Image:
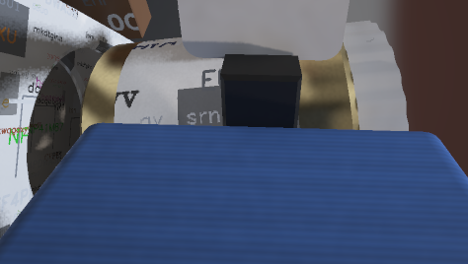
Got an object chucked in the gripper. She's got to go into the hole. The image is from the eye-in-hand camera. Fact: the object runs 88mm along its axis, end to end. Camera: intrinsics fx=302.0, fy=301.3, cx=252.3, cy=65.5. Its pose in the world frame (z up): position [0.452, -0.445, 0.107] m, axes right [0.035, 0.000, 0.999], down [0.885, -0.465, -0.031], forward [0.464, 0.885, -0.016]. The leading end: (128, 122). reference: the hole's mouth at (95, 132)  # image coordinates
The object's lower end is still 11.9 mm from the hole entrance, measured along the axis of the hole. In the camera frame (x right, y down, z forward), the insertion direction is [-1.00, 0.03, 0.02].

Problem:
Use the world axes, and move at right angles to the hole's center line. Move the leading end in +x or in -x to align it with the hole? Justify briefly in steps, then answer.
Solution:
Move down in the image ≈ 3.4 mm, along [0.78, -0.62, 0.00]
Move away from the camera ≈ -0.3 mm, along [0.62, 0.78, 0.00]
x: 3.4 × 0.78 + -0.3 × 0.62 = 2.5 mm
Answer: +x

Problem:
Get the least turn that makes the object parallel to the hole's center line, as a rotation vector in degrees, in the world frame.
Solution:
[-2, 6, 0]

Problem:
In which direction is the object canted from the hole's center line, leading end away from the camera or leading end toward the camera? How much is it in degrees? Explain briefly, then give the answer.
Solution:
If it were straight, the object would be seen about 67° from end-on
It's seen about 62° from end-on
Its rear end leans 67 - 62 = 5° toward the camera, so its leading end points away from the camera
Answer: away, 5°

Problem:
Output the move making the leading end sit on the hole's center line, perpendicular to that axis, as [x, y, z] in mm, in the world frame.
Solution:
[2.5, -2.3, 0.0]

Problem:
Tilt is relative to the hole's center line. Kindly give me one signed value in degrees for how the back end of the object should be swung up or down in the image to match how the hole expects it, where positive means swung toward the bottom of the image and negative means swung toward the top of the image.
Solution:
+3°

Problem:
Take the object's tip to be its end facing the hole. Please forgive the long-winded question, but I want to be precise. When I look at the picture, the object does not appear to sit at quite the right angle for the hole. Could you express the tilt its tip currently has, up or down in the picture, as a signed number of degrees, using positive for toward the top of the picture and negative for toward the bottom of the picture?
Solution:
-3°
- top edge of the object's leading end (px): (128, 52)
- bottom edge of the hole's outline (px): (89, 224)
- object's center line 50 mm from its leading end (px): (263, 110)
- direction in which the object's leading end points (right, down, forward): [-0.99, 0.10, 0.09]
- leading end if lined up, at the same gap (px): (127, 131)
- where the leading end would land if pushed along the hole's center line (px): (96, 123)
